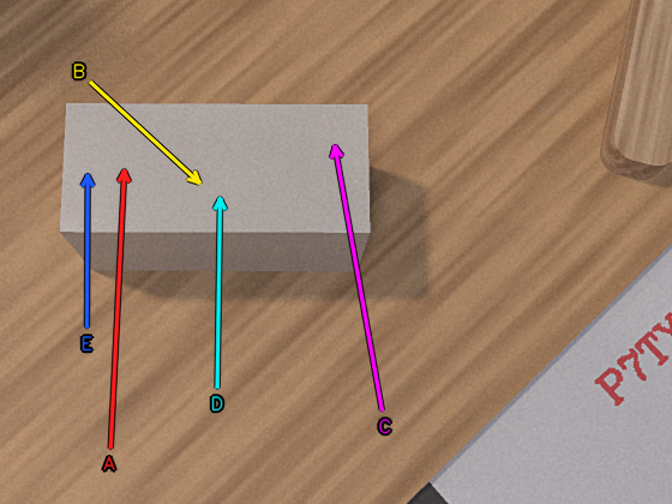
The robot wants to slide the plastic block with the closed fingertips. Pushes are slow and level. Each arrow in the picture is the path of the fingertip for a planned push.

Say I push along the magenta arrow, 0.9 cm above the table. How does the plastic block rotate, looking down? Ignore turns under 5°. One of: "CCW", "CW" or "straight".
CCW
